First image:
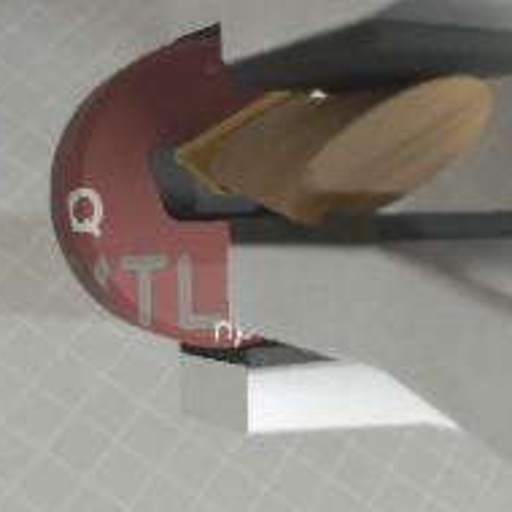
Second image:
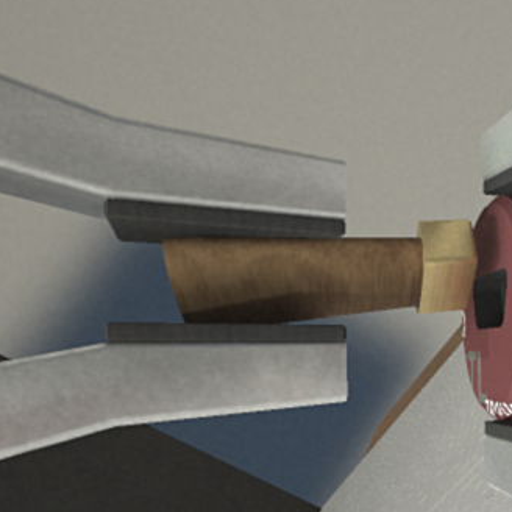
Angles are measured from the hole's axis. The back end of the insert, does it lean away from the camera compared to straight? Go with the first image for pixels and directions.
No

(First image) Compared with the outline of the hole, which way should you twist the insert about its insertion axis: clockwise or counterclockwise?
Twist it clockwise.

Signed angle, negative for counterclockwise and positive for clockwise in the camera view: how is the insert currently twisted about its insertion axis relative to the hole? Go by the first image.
-31°

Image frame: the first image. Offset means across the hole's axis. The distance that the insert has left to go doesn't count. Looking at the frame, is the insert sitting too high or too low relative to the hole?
Too high

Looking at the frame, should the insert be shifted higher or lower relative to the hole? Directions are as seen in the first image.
Lower

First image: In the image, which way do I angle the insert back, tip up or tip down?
Tip down

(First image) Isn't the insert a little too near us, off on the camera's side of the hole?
No

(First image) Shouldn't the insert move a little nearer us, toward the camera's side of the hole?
Yes
